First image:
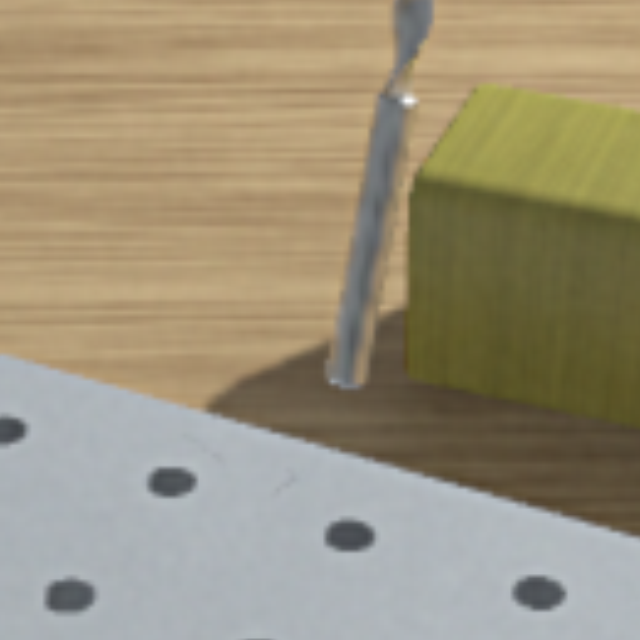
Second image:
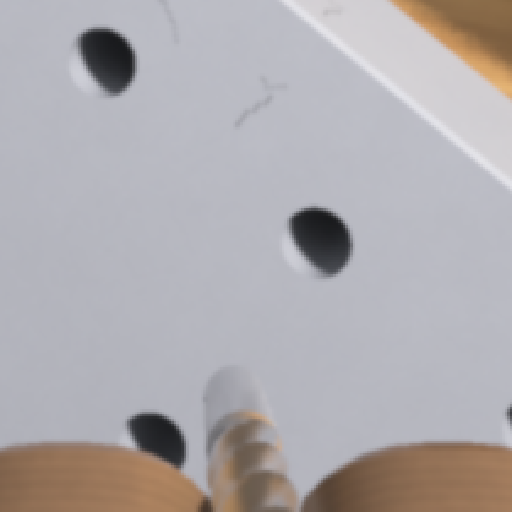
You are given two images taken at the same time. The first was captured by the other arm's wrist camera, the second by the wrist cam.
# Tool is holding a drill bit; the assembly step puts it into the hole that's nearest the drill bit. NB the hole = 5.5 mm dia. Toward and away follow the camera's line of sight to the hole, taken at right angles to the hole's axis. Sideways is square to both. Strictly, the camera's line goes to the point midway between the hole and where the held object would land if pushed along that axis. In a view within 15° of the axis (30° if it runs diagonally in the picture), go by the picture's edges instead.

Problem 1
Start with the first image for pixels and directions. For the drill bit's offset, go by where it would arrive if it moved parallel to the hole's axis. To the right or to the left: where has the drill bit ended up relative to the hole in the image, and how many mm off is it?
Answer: To the left, 1 mm
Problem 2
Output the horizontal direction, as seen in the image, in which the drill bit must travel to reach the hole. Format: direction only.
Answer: right
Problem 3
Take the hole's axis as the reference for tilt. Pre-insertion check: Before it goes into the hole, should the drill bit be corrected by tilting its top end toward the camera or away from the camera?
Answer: Its top end should be tilted 20° toward the camera.
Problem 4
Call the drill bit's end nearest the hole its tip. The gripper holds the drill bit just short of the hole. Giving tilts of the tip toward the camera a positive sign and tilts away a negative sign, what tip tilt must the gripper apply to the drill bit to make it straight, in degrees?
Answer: -20°
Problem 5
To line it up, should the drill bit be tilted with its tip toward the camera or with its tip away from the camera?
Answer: Tilt it 20° with its tip away from the camera.
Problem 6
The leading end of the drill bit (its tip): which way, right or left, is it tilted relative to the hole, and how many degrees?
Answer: Left, 9°
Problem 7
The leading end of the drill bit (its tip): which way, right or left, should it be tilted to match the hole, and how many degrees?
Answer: Right, 9°
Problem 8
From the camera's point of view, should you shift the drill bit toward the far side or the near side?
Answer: The far side
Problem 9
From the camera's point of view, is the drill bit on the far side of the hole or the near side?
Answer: The near side
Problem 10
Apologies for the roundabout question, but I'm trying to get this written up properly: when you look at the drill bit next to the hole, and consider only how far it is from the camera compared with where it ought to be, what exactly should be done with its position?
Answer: Move it farther from the camera
